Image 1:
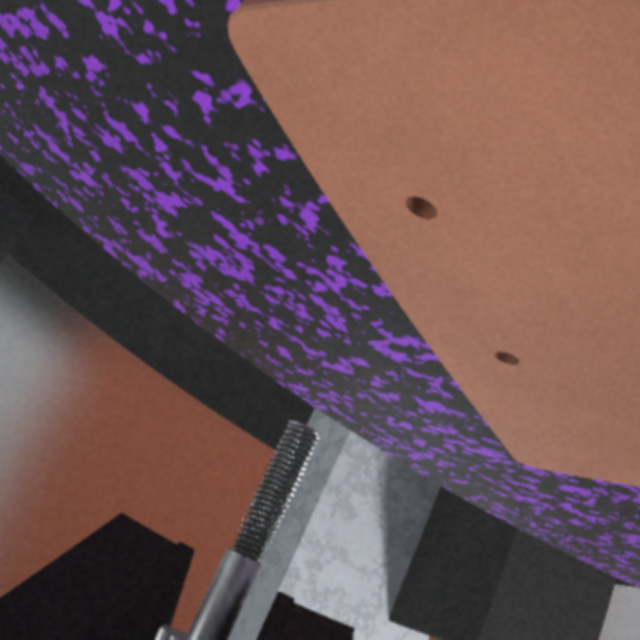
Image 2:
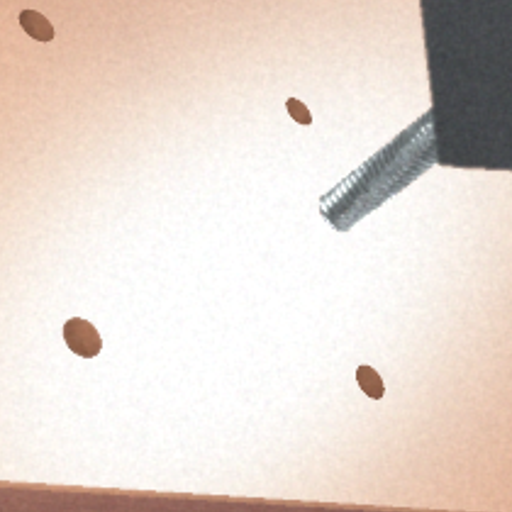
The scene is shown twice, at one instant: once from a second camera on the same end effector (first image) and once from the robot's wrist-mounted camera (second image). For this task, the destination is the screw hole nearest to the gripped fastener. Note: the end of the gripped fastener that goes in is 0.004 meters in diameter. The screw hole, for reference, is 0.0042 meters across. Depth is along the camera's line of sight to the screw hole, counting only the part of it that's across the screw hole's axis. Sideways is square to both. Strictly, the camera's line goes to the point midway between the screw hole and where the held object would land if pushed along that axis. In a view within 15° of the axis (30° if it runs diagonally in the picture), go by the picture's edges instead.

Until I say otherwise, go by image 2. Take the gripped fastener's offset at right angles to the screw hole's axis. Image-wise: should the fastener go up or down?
Up
